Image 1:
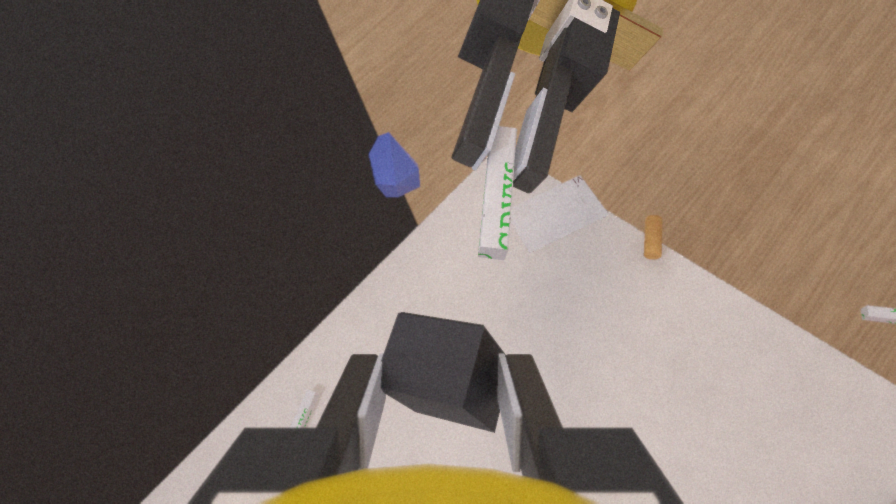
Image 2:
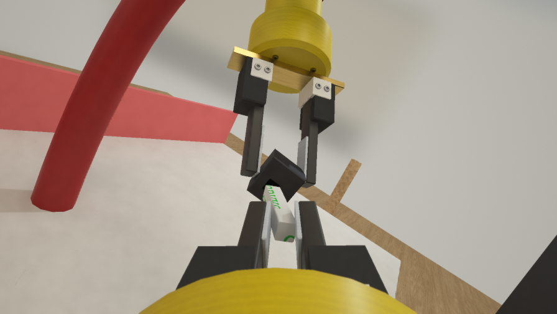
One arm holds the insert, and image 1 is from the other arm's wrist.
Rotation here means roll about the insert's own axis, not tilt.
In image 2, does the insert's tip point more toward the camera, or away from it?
Away

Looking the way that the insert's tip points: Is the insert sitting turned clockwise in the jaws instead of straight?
Yes
